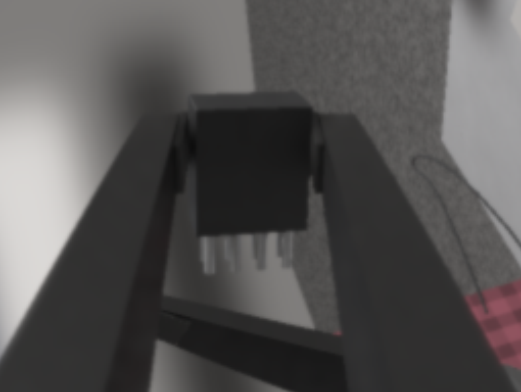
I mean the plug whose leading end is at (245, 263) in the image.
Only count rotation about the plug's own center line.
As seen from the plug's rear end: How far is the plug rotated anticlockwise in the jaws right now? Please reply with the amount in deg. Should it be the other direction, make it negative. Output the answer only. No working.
+10.9

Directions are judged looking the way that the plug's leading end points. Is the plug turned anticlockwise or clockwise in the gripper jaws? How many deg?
Anticlockwise, 10.9 degrees

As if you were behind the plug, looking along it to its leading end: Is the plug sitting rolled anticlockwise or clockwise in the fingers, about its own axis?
Anticlockwise

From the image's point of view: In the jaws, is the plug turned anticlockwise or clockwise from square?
Anticlockwise
